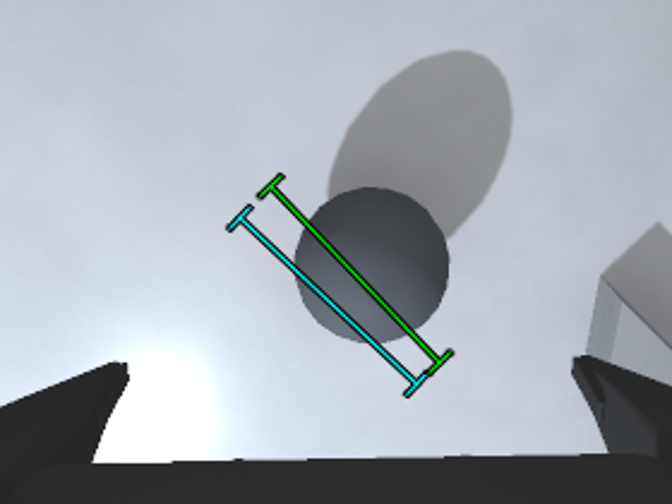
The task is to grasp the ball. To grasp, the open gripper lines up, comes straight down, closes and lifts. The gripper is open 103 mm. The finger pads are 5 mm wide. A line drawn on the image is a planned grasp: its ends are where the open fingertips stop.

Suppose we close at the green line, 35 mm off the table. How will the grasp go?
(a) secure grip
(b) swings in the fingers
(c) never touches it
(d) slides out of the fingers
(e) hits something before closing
a
